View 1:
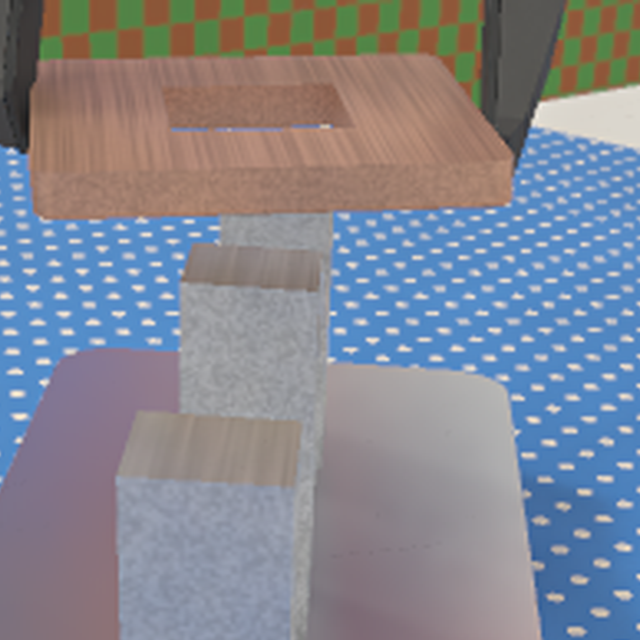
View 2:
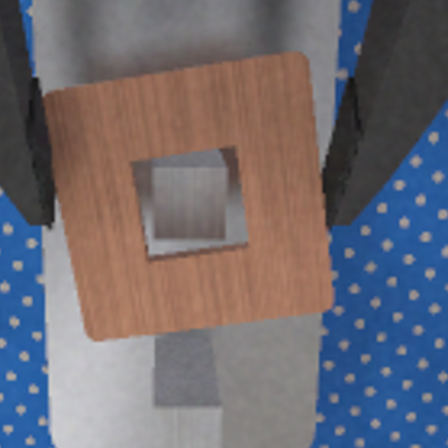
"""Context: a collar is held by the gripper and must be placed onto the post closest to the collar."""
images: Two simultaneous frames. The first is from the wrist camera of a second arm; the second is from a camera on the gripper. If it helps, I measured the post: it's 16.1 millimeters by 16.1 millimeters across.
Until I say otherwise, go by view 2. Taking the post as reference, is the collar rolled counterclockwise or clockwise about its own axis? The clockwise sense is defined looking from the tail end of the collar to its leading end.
counterclockwise
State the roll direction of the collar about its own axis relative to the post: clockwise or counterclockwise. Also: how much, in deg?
counterclockwise, 9°
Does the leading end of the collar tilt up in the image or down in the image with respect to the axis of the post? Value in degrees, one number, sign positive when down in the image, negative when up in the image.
-1
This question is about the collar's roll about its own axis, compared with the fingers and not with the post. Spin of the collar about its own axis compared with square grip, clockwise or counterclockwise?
counterclockwise
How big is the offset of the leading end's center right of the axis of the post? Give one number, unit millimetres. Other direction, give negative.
0.0
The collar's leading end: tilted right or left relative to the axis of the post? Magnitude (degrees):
right, 3°
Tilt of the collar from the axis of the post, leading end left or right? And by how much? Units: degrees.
right, 3°
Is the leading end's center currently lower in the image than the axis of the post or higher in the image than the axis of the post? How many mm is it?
higher, 3.5 mm
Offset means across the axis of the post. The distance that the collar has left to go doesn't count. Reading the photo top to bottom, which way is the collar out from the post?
Toward the top
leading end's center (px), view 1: (257, 150)
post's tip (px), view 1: (253, 266)
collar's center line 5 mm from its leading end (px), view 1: (255, 106)
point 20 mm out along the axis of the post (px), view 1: (257, 93)
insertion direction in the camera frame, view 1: [-0.08, 0.84, 0.54]
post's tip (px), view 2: (189, 204)
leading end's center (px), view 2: (191, 200)
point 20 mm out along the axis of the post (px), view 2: (192, 225)
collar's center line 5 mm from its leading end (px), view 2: (190, 205)
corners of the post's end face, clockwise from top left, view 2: (152, 167), (227, 167), (225, 240), (152, 240)
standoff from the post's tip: 12.7 mm
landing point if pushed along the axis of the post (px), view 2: (189, 188)
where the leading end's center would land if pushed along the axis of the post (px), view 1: (255, 257)
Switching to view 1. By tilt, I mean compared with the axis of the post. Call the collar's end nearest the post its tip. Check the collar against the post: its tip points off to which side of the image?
Right
